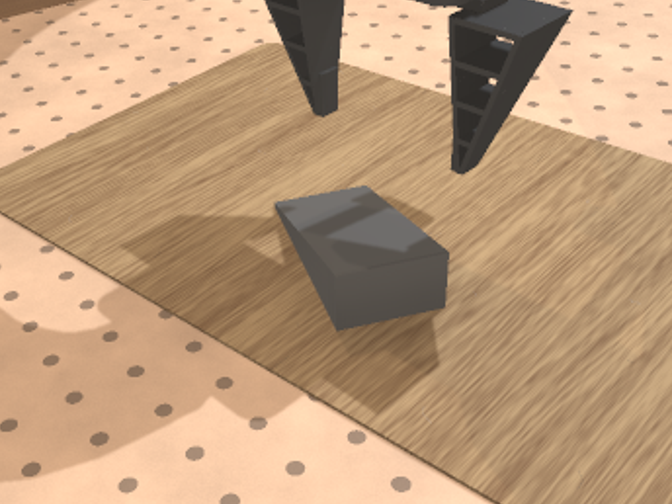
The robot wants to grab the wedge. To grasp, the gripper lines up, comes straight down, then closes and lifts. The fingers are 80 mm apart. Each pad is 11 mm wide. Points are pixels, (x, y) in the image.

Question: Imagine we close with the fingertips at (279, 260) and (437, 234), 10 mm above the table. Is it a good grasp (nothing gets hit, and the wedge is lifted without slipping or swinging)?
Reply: Yes.
